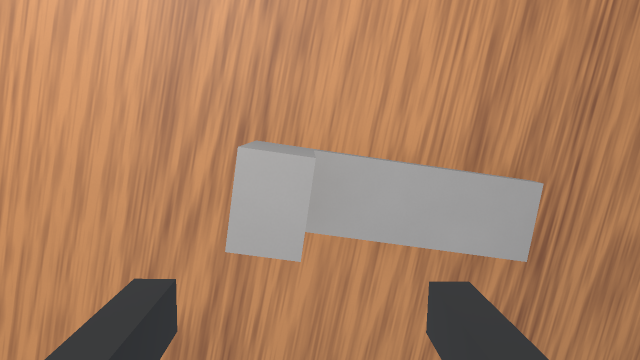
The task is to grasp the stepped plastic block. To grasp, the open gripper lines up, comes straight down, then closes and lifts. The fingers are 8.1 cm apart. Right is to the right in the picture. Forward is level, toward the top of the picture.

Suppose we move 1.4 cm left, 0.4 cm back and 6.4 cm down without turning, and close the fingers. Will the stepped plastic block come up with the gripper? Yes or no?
No

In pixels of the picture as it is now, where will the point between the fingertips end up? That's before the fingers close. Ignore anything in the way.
(275, 257)

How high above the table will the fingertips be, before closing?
1.8 cm
